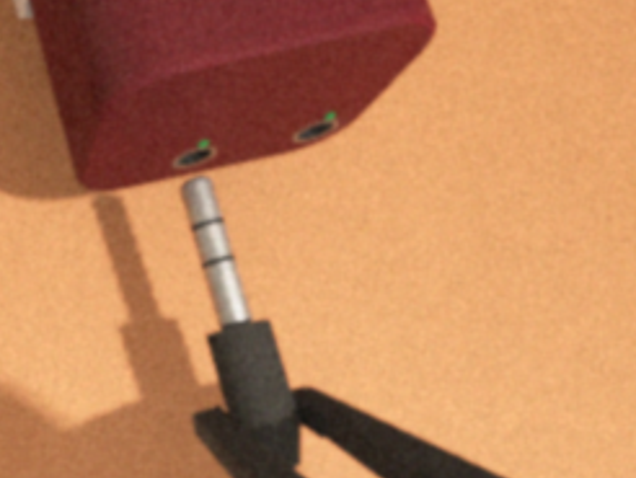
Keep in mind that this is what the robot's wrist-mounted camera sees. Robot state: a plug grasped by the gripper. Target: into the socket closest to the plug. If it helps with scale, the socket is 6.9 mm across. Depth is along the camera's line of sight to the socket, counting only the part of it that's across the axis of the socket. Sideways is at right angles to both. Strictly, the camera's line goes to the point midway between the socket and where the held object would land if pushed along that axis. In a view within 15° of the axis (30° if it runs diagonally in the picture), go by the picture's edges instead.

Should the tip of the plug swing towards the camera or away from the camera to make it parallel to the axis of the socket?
Away
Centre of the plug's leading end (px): [194, 180]
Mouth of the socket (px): [194, 157]
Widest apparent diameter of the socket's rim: 37 px
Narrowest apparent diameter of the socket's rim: 12 px
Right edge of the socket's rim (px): [211, 151]
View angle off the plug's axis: 75°
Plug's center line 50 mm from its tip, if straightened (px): [269, 429]
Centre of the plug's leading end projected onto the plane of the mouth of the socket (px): [186, 156]
